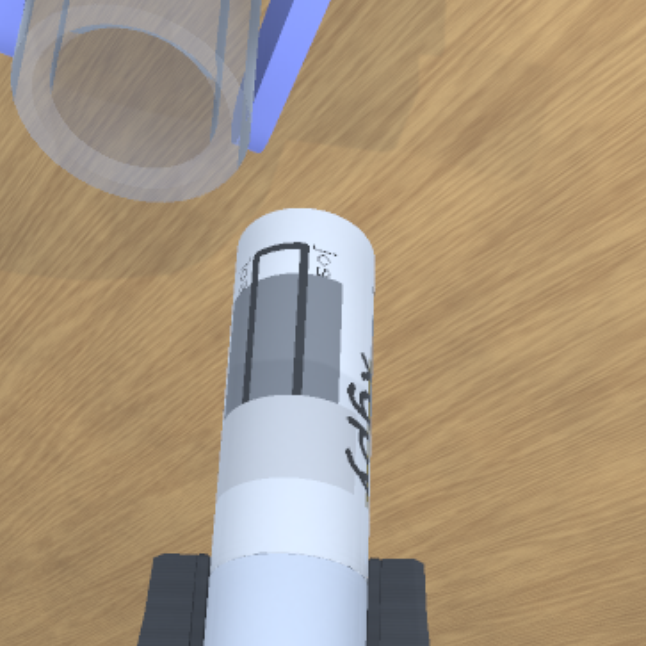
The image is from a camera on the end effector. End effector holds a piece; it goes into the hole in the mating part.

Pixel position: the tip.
[306, 256]

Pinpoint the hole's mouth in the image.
[133, 114]

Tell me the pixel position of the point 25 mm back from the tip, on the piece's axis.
[298, 418]

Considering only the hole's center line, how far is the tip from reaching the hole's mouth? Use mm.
7.2 mm

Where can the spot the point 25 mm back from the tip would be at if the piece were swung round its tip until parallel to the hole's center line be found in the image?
[298, 417]

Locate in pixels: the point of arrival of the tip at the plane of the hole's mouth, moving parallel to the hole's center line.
[308, 214]

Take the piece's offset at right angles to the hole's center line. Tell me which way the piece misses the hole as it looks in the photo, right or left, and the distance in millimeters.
Right, 23.0 millimeters

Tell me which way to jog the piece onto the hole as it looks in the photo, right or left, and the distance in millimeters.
Left, 23.0 millimeters

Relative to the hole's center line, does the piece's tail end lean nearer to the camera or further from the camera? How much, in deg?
further, 0.5 deg

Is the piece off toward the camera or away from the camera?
away from the camera

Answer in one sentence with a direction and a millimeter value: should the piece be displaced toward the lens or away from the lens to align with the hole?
It should be displaced 11.0 mm toward the lens.
